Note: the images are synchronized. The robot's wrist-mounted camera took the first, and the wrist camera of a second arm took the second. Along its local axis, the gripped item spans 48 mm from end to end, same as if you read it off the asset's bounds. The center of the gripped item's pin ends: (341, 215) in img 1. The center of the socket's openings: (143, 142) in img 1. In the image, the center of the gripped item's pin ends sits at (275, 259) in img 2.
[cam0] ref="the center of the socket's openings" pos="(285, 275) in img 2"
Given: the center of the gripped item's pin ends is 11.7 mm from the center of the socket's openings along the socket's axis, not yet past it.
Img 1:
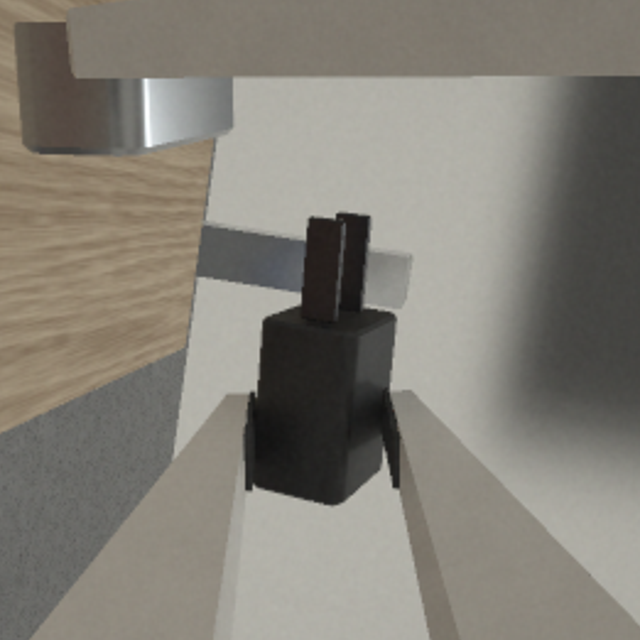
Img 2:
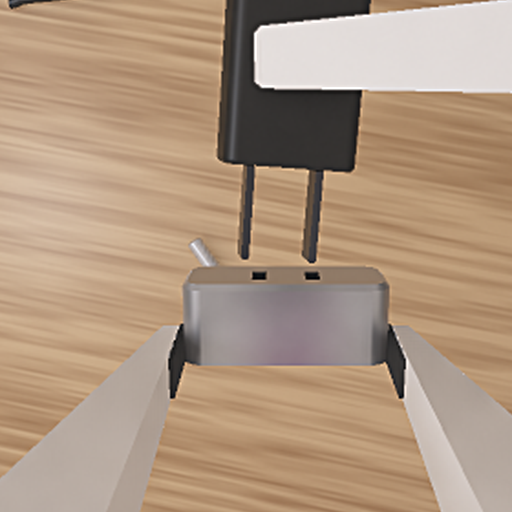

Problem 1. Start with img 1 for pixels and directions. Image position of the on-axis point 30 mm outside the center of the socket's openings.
(150, 308)
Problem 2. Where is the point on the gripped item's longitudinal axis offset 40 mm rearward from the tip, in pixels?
(321, 437)
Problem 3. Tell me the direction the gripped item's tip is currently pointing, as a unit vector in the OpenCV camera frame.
[0.08, -0.97, -0.23]
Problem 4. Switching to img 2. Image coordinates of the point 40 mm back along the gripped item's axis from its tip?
(292, 39)
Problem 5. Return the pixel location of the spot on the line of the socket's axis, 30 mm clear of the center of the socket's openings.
(286, 149)
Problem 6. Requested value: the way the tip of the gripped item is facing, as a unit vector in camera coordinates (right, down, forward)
[-0.08, 0.98, 0.20]
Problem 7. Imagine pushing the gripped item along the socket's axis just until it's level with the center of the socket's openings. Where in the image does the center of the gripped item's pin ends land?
(275, 317)
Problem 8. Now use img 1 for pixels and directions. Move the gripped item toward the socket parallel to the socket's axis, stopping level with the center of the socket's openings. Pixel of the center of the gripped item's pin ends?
(342, 146)
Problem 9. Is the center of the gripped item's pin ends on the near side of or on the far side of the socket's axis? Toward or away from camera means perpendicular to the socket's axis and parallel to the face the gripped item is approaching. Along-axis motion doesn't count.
Near side
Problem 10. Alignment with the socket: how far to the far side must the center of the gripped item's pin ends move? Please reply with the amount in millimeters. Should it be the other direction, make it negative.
8.7
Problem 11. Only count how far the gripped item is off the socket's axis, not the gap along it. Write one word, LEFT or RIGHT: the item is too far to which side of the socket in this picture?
RIGHT
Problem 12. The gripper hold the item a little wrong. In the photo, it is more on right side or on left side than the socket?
Right side
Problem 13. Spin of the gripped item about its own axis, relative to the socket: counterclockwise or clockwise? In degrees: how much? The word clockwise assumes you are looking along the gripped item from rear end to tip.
Counterclockwise, 9 degrees
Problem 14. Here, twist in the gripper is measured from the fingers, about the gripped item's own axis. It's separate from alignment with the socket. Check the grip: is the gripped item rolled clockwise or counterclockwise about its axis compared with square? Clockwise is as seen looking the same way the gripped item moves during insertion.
Counterclockwise
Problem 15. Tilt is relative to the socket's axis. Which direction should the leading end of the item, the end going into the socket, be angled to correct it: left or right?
left
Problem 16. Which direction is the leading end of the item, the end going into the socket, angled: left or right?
right
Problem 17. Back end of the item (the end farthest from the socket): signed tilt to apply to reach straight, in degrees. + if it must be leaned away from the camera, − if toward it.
3°
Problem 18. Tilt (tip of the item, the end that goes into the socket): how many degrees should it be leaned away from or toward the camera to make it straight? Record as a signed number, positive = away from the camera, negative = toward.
-3°
